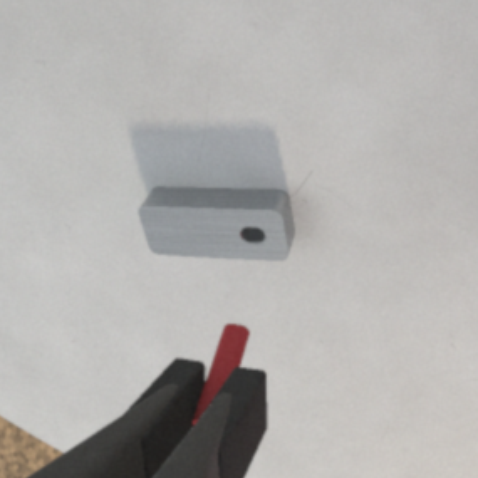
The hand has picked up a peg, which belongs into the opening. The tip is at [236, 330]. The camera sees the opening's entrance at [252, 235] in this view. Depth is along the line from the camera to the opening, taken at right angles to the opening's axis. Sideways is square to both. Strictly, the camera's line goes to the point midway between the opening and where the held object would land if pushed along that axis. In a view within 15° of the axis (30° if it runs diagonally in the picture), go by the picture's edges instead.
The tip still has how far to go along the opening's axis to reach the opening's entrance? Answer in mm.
47.1 mm

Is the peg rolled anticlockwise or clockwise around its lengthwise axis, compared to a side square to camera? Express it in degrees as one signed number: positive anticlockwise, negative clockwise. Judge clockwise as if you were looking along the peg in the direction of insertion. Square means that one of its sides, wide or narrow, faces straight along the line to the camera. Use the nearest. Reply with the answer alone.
19

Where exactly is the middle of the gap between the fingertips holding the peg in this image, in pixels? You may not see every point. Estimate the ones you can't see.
[220, 394]

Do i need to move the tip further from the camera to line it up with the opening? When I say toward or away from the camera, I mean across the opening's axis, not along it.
Yes

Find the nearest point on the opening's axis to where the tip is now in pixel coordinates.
[215, 333]

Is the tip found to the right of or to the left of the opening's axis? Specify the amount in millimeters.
5.6 mm right

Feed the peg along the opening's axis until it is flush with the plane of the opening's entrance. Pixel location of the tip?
[271, 232]

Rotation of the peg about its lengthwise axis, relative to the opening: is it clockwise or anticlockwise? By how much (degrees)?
4 degrees clockwise

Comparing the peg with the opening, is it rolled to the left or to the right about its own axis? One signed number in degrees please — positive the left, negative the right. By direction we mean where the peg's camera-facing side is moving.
-4

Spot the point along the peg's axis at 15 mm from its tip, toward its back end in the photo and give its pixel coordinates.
[224, 370]
